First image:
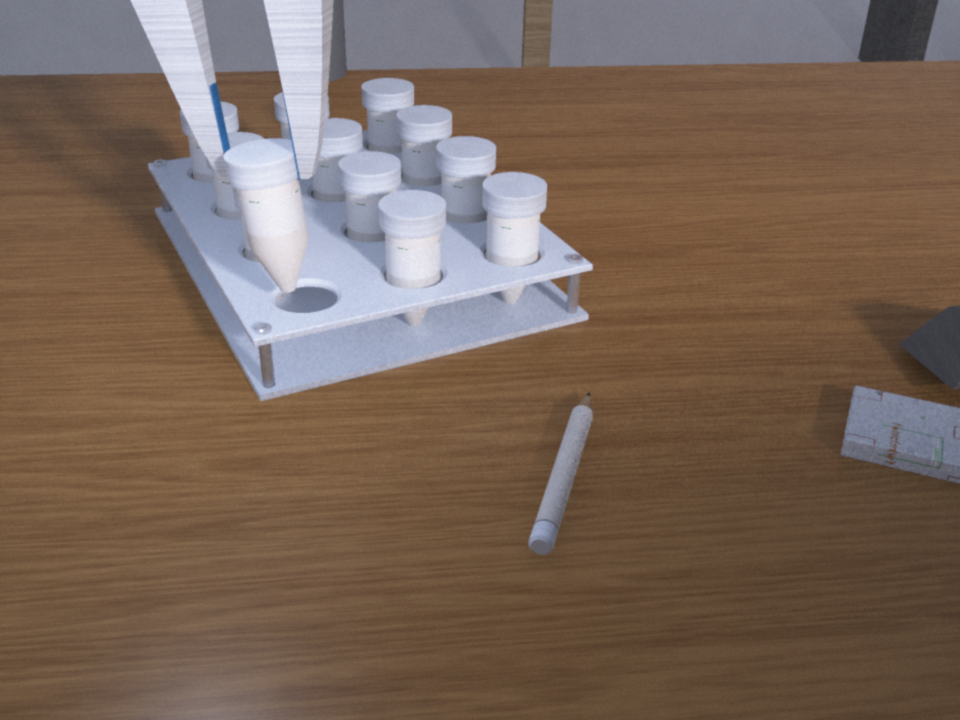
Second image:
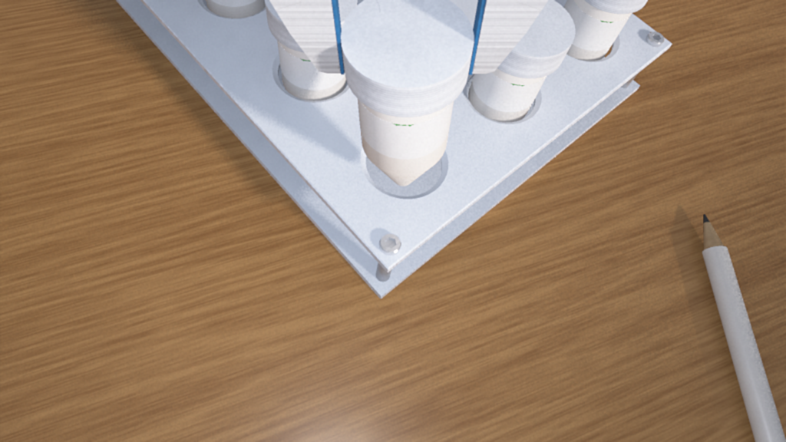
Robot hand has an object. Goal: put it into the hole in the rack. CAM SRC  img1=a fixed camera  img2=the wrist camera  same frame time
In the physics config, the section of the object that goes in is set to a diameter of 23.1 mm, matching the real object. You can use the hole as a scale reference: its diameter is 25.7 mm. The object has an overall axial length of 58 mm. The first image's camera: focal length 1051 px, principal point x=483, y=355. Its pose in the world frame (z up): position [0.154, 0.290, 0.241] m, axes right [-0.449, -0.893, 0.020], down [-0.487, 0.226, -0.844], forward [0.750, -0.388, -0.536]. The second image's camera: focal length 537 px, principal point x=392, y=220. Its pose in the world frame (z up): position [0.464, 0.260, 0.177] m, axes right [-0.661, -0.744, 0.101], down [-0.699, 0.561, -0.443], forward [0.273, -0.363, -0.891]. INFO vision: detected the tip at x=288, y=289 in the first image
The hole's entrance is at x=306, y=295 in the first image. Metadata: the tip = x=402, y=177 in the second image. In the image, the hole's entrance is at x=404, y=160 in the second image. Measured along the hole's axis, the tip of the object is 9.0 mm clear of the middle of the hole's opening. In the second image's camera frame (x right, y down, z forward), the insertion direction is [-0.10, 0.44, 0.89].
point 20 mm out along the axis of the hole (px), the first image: x=302, y=251
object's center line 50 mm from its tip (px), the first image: x=265, y=170
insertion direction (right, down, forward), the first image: [-0.02, 0.84, 0.54]
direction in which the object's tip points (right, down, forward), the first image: [0.08, 0.85, 0.51]
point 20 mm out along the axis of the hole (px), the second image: x=412, y=123
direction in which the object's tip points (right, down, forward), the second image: [0.00, 0.44, 0.90]
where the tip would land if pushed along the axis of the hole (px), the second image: x=399, y=192
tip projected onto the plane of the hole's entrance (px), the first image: x=290, y=308

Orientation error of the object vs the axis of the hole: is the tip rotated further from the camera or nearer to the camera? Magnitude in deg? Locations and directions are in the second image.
further, 1 deg

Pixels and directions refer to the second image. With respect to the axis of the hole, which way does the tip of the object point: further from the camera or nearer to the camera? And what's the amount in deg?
further, 1 deg

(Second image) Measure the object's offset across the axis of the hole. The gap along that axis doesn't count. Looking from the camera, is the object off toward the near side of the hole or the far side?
Near side

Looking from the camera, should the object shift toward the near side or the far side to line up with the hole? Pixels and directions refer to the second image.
Far side

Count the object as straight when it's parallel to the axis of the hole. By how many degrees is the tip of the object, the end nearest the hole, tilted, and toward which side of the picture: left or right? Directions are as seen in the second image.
6° to the right

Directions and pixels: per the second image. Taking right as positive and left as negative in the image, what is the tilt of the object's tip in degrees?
6°

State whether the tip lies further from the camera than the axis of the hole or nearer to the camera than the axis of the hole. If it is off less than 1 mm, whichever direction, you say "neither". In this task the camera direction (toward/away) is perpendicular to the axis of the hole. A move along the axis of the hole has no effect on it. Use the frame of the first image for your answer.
nearer
